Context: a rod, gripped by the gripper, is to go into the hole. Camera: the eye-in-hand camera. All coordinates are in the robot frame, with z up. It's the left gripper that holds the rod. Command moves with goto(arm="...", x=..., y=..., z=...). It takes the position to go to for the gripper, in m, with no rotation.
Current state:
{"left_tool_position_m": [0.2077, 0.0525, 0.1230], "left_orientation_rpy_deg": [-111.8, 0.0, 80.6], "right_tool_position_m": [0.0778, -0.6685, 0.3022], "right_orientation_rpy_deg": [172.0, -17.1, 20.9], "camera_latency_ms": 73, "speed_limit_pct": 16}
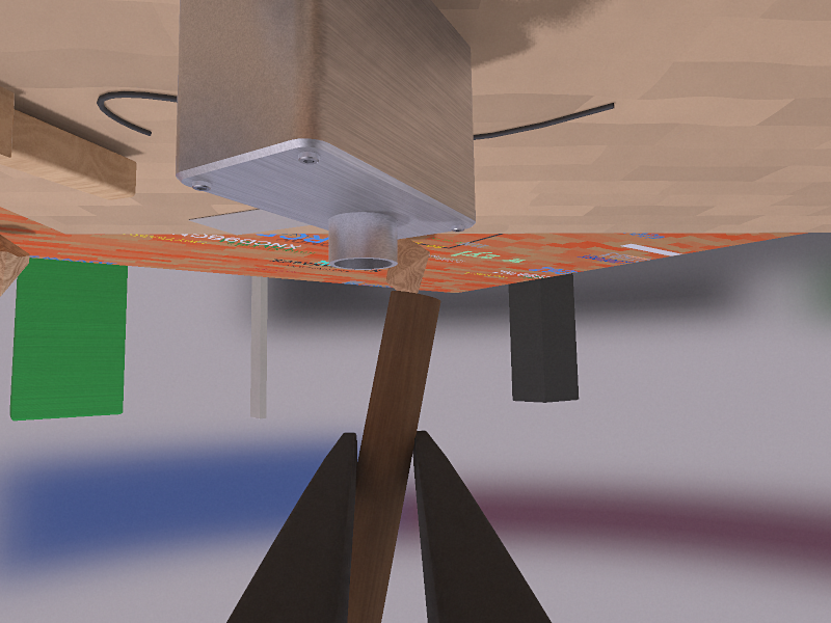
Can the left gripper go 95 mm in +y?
goto(arm="left", x=0.2077, y=0.1475, z=0.1230)
